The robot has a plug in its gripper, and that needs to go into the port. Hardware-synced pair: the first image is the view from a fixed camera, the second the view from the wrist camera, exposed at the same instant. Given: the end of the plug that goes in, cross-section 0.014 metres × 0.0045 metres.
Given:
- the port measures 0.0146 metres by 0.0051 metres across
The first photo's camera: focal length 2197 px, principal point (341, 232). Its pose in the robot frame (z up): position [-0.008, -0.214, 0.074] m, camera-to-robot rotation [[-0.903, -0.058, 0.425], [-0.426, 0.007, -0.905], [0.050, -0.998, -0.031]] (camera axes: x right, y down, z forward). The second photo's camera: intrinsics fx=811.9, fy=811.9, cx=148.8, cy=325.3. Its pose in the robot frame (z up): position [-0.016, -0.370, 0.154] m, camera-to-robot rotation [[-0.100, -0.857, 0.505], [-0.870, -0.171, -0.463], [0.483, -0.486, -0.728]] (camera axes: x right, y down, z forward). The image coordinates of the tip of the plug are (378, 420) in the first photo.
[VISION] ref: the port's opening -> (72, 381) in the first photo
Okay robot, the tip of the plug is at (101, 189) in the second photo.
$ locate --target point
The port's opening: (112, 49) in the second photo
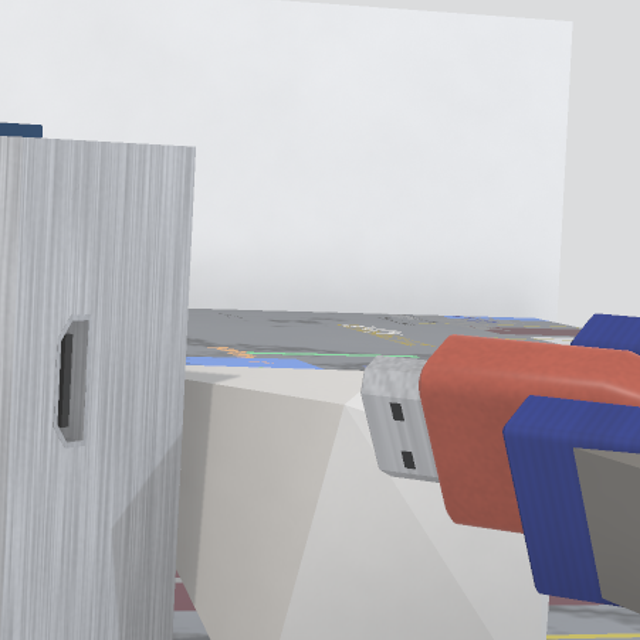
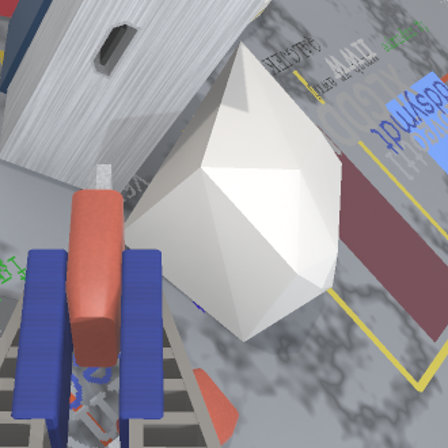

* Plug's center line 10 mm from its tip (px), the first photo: (459, 430)
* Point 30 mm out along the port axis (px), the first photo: (282, 406)
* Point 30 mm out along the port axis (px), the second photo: (109, 143)
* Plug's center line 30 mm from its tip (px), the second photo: (95, 315)
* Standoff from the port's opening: 43.4 mm
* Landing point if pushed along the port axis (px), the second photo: (107, 46)
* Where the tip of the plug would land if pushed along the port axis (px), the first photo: (64, 382)

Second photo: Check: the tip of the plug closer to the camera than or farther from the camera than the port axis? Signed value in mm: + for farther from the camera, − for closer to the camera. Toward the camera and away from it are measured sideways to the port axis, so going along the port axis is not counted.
-0.5

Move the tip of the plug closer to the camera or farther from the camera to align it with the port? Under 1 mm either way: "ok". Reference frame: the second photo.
ok

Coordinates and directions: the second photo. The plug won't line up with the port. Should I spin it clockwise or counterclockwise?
Spin it 29° clockwise.

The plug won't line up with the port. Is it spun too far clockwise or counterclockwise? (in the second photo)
It's spun 29° too far counterclockwise.

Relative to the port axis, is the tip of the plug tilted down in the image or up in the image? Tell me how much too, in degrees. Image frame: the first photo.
0°
